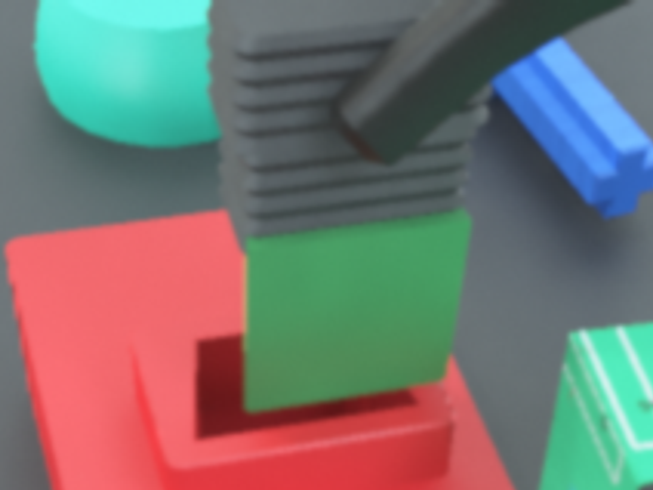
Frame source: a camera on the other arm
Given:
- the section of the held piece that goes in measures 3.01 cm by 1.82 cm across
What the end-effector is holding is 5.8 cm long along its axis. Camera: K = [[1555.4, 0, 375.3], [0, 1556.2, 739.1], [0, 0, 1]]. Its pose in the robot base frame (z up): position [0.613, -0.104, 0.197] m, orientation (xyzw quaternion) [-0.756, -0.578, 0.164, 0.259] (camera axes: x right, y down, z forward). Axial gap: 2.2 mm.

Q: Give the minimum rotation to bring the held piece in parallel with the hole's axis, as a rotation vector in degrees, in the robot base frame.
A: [0, -5, 0]
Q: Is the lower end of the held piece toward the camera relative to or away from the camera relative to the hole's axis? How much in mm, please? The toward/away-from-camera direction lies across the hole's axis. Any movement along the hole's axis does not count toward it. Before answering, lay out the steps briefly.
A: Lower end at (330, 354), hole at (290, 374)
Gap along the axis ≈ 2.2 mm
Pushed straight in, it lands at (330, 365)
Its miss has a component of 10.1 px away from the camera
Scale that way ≈ 4.57 px/mm
Offset = 10.1 / 4.57 = 2.2 mm
So: away, 2.2 mm
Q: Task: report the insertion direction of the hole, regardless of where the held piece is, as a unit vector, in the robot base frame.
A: [0.00, 0.00, -1.00]
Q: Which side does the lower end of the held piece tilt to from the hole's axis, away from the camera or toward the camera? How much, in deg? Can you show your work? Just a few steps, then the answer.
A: If it were straight, the held piece would be seen about 49° from end-on
It's seen about 45° from end-on
Its top leans 49 - 45 = 4° toward the camera, so its lower end points away from the camera
So: away, 4°
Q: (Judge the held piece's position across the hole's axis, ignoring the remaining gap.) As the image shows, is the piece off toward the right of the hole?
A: Yes
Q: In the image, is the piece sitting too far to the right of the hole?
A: Yes
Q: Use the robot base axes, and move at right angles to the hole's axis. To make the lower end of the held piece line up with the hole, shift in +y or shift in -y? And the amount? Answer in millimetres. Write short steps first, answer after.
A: Move right ≈ -5.8 mm, along [0.27, 0.96, 0.00]
Move away from the camera ≈ -2.2 mm, along [-0.96, 0.27, 0.00]
y: -5.8 × 0.96 + -2.2 × 0.27 = -6.2 mm
So: -y, 6.2 mm
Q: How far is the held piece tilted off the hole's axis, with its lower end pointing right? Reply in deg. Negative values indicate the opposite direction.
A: -1
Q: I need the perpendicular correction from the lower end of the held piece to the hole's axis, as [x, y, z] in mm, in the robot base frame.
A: [0.6, -6.2, 0.0]
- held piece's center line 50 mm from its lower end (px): (351, 51)
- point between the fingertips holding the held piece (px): (326, 89)
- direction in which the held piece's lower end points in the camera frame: [-0.07, 0.51, 0.85]
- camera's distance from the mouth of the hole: 23.6 cm
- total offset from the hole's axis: 6.2 mm
